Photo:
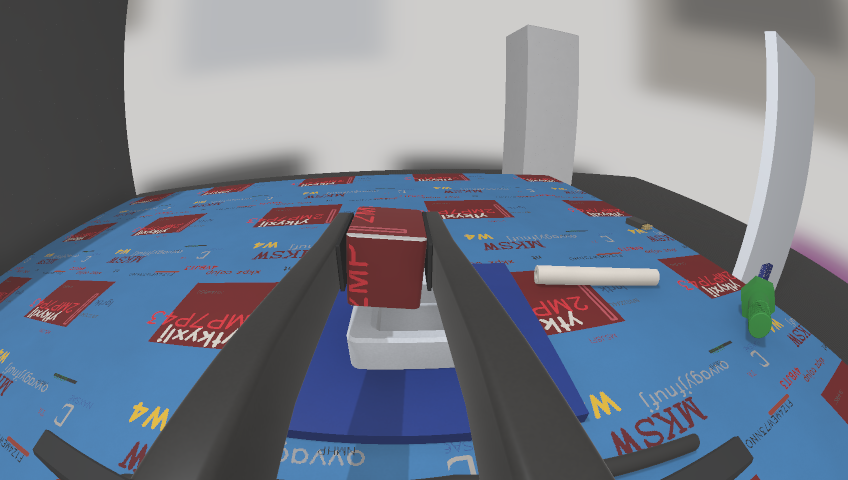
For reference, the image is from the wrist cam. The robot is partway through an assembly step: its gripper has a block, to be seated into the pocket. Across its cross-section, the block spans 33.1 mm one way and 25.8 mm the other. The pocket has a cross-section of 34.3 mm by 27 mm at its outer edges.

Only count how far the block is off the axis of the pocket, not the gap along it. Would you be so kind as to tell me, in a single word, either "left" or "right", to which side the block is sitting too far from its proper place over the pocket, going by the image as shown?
left
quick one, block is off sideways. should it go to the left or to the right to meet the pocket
to the right
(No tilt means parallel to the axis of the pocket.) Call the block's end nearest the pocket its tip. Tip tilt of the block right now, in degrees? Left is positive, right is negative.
+5°
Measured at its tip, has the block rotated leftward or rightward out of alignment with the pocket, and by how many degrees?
Leftward, 5°
